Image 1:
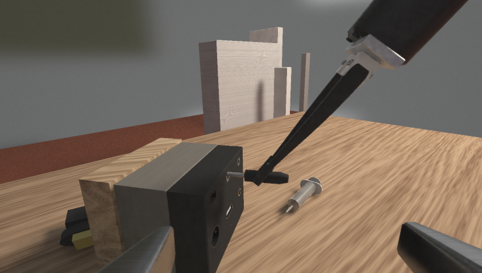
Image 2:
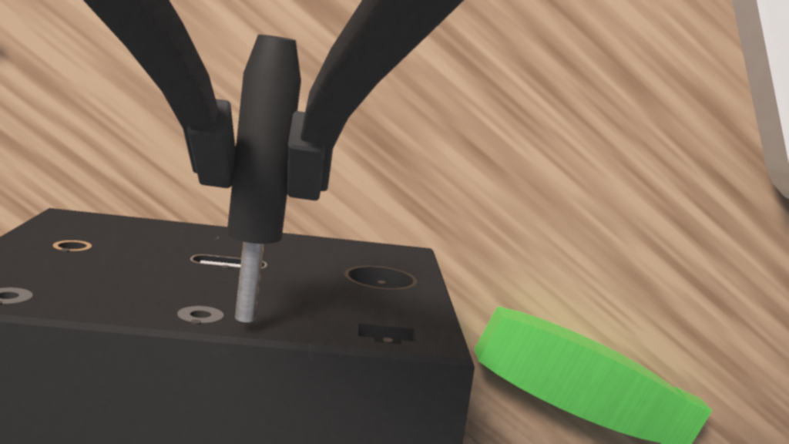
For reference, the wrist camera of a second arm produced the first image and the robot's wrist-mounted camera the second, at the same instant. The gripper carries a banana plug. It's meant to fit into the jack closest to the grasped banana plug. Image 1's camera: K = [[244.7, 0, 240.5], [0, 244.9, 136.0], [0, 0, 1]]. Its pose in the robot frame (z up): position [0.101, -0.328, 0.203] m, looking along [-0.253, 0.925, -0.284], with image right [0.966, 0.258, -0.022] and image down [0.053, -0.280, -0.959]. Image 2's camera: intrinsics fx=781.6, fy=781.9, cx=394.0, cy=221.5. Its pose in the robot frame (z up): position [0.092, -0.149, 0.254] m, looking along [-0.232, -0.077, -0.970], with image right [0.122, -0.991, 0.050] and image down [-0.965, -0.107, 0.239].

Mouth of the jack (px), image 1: [227, 176]
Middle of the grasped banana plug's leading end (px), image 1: [226, 174]
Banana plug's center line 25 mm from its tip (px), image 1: [253, 176]
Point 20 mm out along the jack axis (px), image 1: [248, 178]
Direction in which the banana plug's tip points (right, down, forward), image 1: [-0.96, -0.03, 0.29]
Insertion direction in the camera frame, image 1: [-0.97, -0.05, 0.25]
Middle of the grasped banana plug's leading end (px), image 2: [244, 320]
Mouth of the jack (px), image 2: [200, 314]
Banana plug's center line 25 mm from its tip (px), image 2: [258, 200]
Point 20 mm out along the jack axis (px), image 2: [207, 221]
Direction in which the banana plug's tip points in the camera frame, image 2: [-0.15, 0.95, 0.26]
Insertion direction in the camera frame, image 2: [-0.12, 0.97, 0.23]
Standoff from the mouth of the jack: 3 mm
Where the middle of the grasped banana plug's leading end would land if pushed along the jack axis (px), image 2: [243, 333]
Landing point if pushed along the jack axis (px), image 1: [224, 173]
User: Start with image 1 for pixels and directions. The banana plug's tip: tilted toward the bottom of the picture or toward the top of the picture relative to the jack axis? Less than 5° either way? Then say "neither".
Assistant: neither
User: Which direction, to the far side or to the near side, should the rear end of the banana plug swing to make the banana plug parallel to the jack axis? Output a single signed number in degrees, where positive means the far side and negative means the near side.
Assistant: 3
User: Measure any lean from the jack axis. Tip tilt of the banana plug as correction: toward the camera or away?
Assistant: As correction, the tip should be tilted 3° toward the camera.
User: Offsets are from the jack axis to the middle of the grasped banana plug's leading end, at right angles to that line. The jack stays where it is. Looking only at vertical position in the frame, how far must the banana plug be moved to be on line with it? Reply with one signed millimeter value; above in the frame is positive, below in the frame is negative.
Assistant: -2 mm
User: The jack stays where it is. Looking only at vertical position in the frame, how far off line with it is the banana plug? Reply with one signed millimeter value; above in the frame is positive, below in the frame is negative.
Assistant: +2 mm
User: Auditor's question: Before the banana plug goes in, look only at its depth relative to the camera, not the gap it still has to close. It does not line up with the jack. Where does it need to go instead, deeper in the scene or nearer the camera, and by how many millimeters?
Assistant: Deeper in the scene, 12 mm
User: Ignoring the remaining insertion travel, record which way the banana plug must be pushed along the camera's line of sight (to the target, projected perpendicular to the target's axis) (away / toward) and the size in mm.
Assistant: Away, 12 mm
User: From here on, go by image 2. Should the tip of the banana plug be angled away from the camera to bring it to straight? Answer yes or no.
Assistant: no
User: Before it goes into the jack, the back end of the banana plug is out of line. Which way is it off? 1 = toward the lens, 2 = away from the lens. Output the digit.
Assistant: 1
